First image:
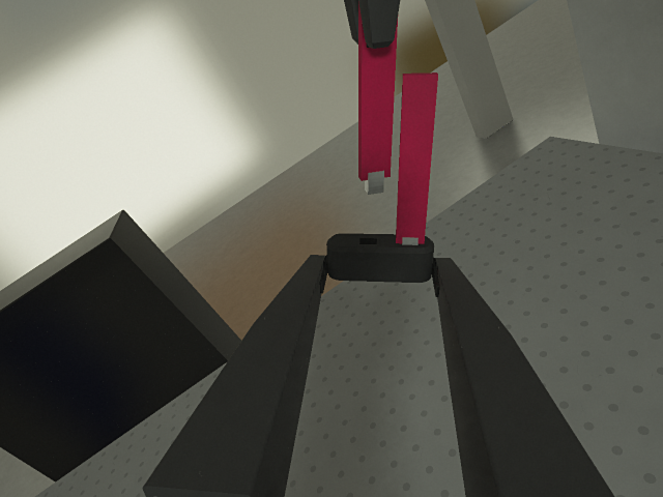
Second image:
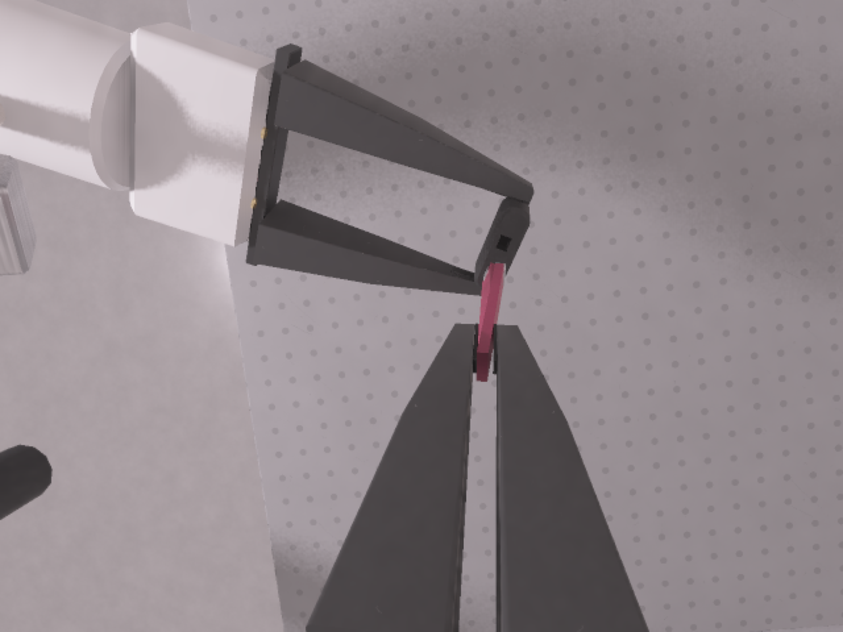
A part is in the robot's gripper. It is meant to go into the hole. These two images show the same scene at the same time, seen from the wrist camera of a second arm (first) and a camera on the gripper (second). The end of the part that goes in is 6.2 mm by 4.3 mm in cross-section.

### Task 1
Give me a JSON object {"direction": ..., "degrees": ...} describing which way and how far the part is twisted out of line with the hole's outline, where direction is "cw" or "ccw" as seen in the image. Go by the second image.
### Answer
{"direction": "ccw", "degrees": 19.8}
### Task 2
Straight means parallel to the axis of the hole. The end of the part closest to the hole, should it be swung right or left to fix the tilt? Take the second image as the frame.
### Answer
It should be swung left.
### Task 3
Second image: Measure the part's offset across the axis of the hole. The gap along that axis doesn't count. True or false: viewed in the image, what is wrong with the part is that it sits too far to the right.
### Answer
False
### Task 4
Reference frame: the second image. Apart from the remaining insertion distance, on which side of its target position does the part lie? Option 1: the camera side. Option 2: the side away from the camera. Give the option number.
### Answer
2
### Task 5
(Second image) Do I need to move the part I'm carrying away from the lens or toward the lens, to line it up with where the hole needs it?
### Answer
I need to move it toward the lens.
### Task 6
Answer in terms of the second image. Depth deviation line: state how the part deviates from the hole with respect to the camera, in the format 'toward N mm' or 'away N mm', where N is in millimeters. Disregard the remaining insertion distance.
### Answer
away 1.7 mm
